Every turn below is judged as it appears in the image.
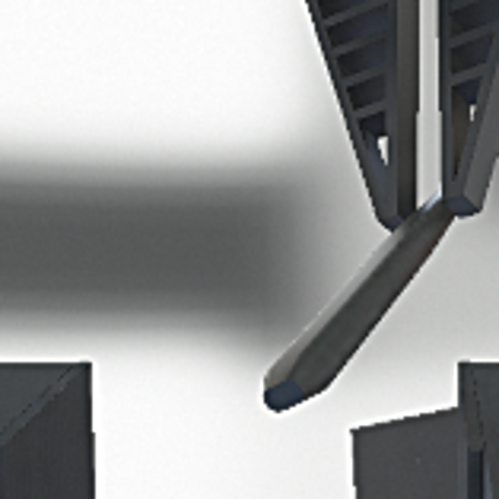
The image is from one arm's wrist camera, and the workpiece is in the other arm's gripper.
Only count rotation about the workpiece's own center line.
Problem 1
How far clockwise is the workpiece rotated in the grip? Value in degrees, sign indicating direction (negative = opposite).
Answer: -10
